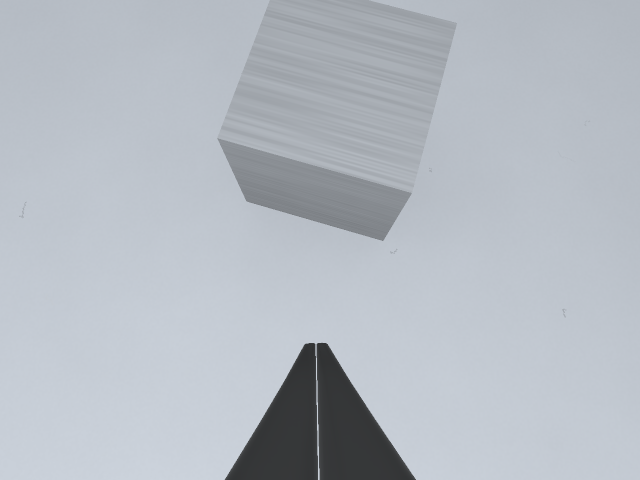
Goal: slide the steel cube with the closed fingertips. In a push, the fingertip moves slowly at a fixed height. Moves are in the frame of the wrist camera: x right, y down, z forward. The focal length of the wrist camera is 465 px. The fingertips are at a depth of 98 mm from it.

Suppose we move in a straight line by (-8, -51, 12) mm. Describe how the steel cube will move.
It slides, and turns clockwise by about 35° (seen from above).
